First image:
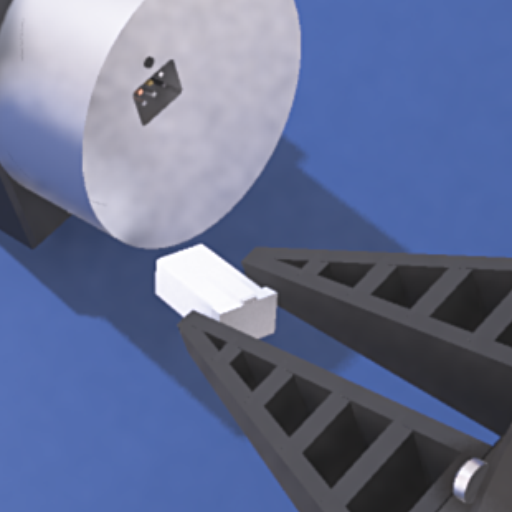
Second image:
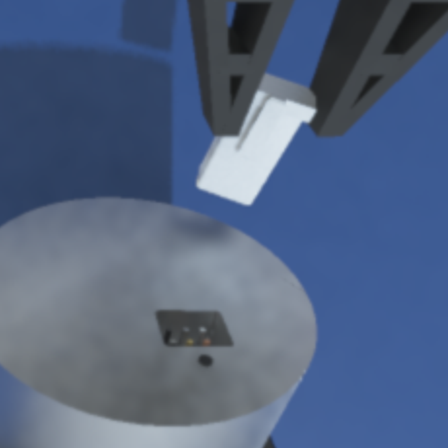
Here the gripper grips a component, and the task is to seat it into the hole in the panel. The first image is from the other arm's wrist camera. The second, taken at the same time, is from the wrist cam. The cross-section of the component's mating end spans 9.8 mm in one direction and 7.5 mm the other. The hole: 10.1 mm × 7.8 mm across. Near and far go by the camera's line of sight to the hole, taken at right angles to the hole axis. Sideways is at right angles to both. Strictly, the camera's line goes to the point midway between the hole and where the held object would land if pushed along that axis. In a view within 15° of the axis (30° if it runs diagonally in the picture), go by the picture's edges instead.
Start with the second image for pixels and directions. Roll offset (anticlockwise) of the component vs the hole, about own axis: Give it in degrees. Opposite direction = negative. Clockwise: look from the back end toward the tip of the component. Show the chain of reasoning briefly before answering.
Across its tip, its midline runs from (197, 177) to (250, 196)
Matched to the hole, that would run from (197, 182) to (249, 190)
So it's rolled about 20° clockwise
Answer: -20
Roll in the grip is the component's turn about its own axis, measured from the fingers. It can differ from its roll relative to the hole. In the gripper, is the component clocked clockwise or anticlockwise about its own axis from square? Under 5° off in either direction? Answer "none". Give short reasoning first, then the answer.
Across its tip, its midline runs from (197, 177) to (250, 196)
Square in the fingers, that would run from (197, 182) to (249, 190)
So it's rolled about 20° clockwise
Answer: Clockwise
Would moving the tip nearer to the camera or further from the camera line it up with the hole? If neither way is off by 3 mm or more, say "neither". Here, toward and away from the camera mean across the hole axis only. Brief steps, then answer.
The second image: tip at (223, 186), hole at (193, 328)
The first image: tip at (178, 268), hole at (157, 92)
Let g be the gap along the axis, d the offset away from the second image's camera, and s the offset to the right in the second image
s ≈ -2.4 mm
In the second image it looks 25.2 mm out along the axis: 0.76 g + 0.65 d + 0.01 s = 25.2
In the first image it looks 26.9 mm across the axis (down is positive): 0.88 d + 0.48 s = 26.9
Solving: g = 5.9 mm, d = 31.9 mm
Answer: Nearer
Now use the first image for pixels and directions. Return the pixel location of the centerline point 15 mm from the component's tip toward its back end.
(235, 313)
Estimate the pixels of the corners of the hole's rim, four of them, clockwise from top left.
(131, 93), (172, 56), (183, 91), (143, 128)
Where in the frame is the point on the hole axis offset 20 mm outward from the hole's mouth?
(255, 132)
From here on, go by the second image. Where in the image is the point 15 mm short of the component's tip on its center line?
(269, 105)
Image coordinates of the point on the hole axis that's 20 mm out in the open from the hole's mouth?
(233, 210)
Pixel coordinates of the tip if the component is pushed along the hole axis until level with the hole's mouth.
(214, 214)
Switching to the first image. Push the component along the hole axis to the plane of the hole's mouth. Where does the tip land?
(154, 255)
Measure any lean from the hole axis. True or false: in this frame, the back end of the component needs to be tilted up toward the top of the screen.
True
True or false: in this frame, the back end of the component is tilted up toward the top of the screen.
False
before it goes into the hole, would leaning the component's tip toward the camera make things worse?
no
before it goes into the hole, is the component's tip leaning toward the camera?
no
